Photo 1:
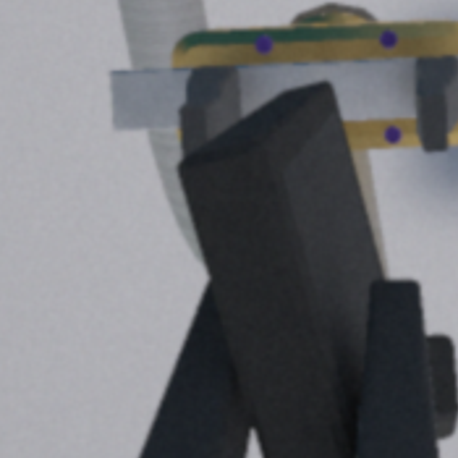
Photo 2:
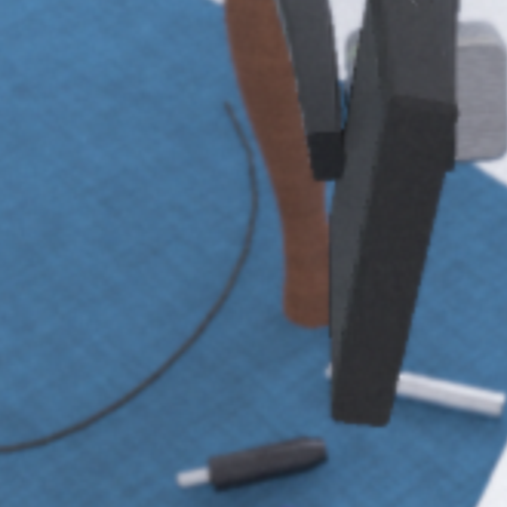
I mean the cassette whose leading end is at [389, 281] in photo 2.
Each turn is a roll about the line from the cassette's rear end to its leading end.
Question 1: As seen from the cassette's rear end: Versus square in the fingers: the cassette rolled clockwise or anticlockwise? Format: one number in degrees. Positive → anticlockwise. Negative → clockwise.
14

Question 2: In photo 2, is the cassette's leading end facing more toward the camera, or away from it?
toward

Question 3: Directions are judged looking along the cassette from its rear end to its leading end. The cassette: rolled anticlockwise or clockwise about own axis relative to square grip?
anticlockwise

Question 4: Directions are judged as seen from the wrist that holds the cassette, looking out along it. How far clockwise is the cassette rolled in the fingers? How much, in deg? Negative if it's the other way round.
-14

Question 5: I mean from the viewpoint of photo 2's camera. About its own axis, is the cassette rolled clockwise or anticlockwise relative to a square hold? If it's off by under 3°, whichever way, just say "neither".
clockwise
